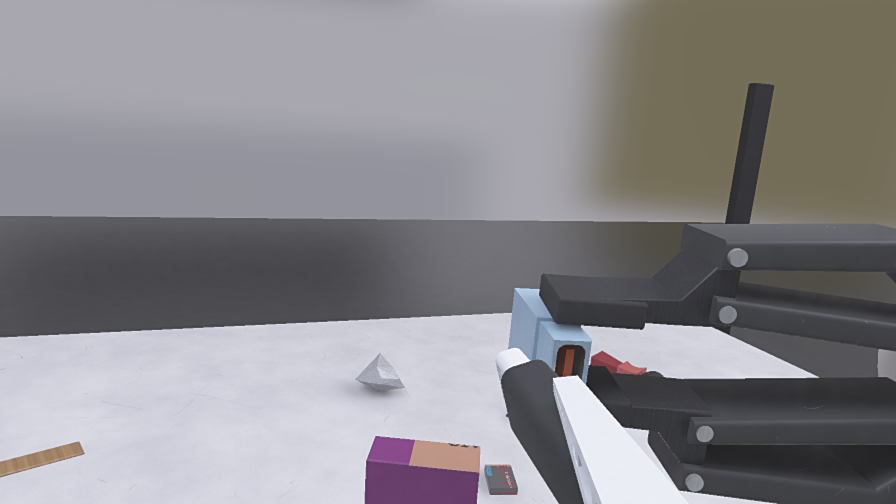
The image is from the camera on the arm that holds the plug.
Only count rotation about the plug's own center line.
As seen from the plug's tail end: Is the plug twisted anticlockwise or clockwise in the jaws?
anticlockwise
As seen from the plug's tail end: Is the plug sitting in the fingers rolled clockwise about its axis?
no
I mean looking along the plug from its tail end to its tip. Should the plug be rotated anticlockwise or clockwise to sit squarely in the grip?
clockwise
